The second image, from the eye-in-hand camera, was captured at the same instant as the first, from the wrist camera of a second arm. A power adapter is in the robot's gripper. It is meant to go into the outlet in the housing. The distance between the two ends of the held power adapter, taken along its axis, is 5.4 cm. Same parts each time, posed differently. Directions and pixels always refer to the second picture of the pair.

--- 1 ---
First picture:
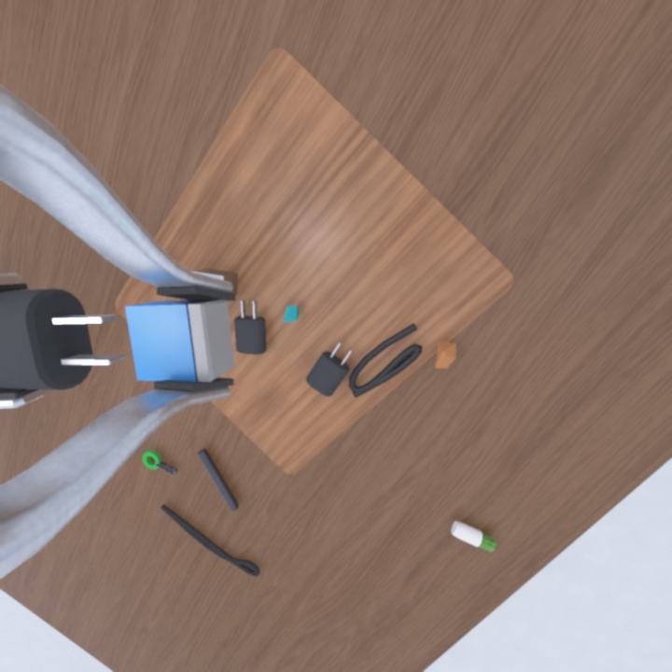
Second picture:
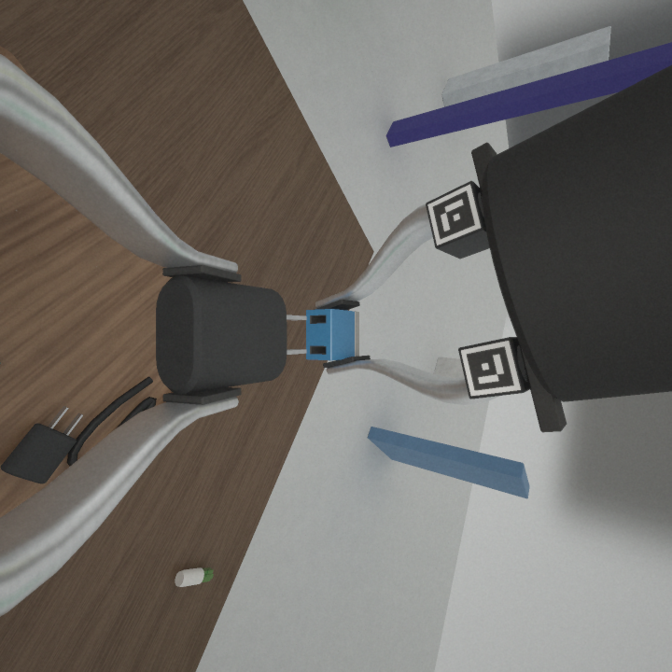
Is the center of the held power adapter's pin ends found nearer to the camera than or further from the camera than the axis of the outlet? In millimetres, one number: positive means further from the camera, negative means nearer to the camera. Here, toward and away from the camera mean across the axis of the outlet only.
0

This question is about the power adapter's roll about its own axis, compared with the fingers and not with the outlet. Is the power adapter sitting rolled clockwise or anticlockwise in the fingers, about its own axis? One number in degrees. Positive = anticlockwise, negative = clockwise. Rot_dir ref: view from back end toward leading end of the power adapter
0

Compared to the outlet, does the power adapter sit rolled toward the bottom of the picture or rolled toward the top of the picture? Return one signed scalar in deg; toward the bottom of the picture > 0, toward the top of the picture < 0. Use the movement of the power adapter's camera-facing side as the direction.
0

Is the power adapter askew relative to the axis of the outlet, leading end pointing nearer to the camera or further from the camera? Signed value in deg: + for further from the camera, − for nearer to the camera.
0

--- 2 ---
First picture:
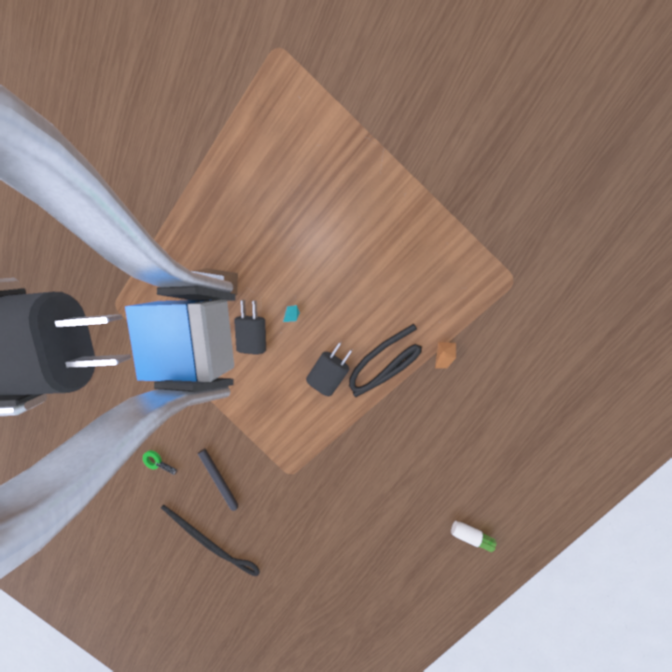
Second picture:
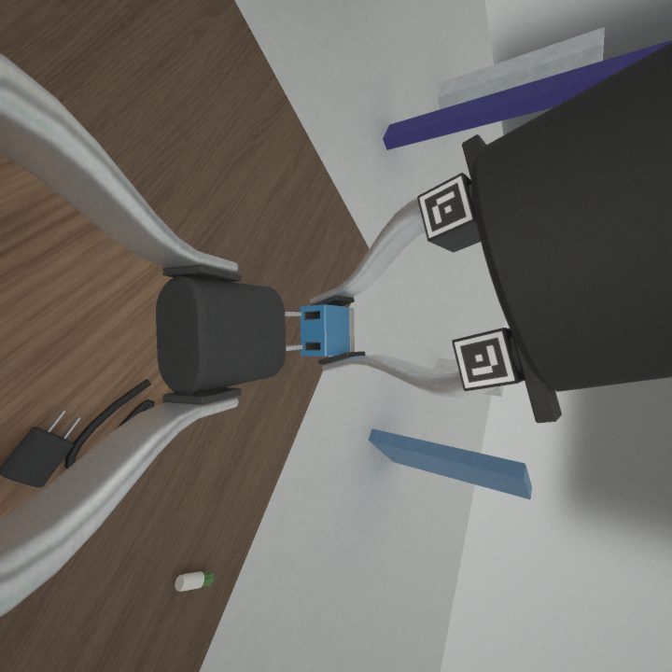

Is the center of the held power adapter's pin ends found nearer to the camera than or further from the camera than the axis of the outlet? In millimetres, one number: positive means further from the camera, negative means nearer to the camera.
1

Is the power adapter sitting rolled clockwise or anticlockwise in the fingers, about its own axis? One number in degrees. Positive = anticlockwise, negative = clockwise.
0

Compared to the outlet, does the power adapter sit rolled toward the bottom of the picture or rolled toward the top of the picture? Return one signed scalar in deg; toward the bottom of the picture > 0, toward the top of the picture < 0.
1

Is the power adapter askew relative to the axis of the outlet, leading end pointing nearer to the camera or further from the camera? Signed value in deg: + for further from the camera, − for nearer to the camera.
4

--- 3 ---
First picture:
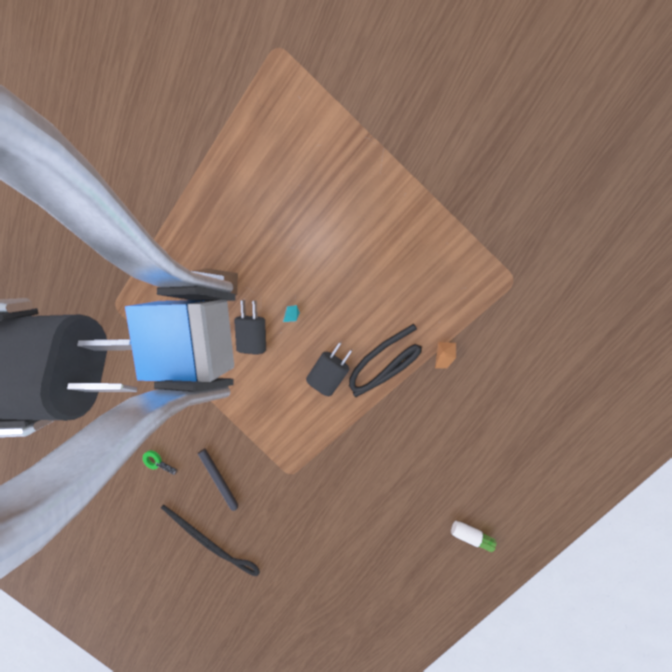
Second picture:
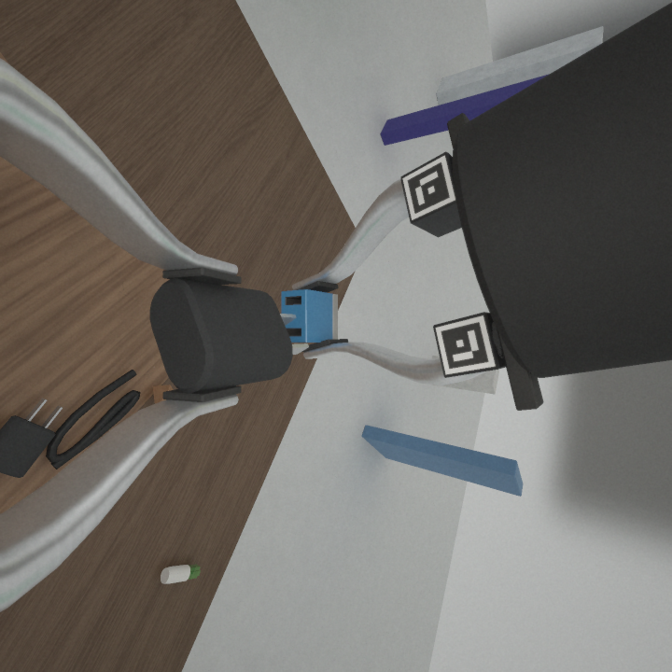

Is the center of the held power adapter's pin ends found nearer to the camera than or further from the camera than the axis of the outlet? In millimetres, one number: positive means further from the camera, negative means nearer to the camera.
-4

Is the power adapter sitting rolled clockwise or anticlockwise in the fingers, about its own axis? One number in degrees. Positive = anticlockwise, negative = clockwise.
27

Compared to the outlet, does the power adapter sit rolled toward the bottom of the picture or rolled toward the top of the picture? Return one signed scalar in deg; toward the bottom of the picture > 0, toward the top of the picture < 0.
-27

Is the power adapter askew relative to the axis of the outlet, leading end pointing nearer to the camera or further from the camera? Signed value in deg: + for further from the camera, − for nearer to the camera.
2
